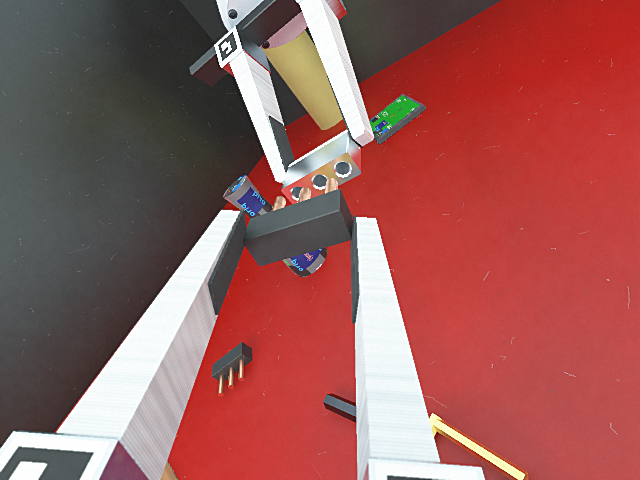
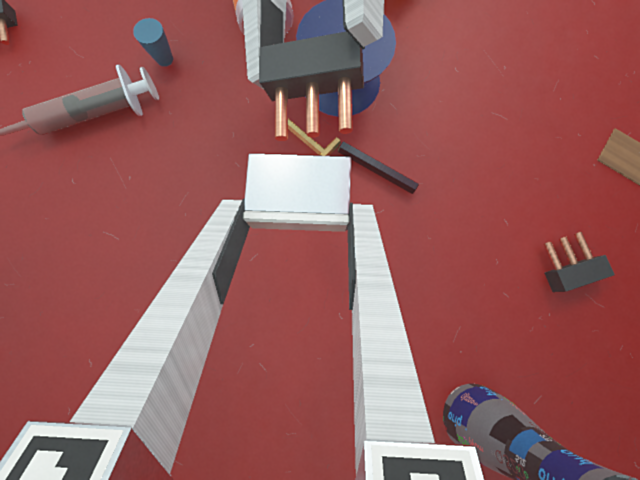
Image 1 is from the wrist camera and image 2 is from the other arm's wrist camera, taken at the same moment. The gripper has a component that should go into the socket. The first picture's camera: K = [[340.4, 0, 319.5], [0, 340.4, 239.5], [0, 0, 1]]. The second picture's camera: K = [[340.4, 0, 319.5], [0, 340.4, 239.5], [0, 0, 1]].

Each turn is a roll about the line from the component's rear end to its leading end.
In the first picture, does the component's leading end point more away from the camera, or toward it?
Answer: Away
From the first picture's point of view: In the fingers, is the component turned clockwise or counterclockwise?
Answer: Counterclockwise
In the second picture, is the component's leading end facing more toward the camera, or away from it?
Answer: Toward
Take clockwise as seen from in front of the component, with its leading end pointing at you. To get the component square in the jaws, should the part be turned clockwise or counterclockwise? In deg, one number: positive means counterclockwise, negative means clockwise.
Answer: 24
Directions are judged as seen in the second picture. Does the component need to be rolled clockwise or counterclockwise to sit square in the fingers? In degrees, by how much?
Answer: 24 degrees counterclockwise
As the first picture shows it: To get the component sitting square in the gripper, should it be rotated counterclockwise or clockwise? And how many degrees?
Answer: 24 degrees clockwise
